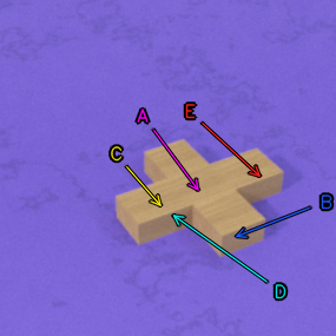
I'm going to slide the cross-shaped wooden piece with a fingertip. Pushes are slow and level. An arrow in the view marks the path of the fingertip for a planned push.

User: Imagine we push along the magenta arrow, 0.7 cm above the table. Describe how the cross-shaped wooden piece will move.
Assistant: It slides along with almost no turn.
